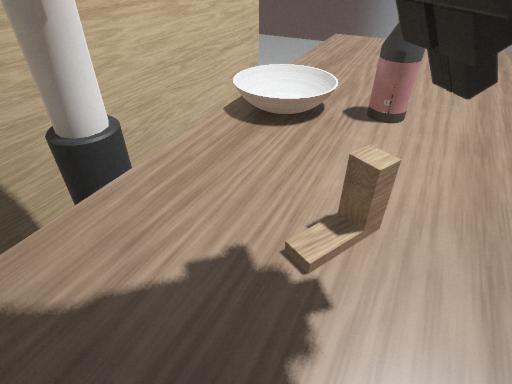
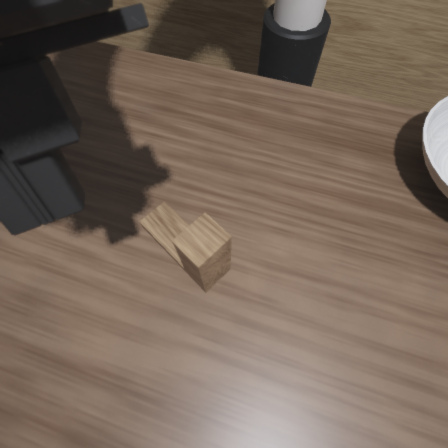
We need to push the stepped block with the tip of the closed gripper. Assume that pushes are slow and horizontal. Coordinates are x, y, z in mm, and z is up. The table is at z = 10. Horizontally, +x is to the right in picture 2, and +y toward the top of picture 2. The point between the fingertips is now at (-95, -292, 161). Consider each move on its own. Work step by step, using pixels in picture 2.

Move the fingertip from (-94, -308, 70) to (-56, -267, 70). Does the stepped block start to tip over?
Center of mass: (195, 250)
Path: (123, 301) to (184, 241)
The push is 60 mm up, and the edge of the base is 15 mm past the center of mass.
Tipping takes table friction over about 0.2, and most tables have more.
Answer: Yes.

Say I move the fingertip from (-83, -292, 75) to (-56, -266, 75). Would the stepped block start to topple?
Center of mass: (195, 250)
Path: (141, 274) to (184, 237)
The push is 65 mm up, and the edge of the base is 15 mm past the center of mass.
Tipping takes table friction over about 0.2, and most tables have more.
Answer: Yes.

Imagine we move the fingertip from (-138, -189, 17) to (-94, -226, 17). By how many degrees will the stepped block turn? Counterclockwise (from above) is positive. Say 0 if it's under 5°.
Center of mass: (195, 250)
Path: (114, 188) to (155, 222)
Looking along the push, its line passes 1 mm left of the center of mass.
That leaves almost no lever to turn it.
Answer: 0

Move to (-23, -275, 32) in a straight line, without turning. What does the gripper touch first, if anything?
Path of the gripper's tip: (51, 213) to (230, 267)
Height above the table: 151 mm to 22 mm
After 84 mm, a finger hits the stepped block at (177, 246).
Answer: The stepped block

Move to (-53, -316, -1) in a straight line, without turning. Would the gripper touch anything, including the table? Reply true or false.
Path of the gripper's tip: (51, 213) to (195, 325)
Height above the table: 151 mm to -11 mm
After 96 mm, a finger hits the stepped block at (177, 245).
Answer: true

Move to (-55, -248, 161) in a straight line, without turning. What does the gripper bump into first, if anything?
Path of the gripper's tip: (51, 213) to (164, 127)
Height above the table: 151 mm to 151 mm
Nothing is in the way.
Answer: Nothing
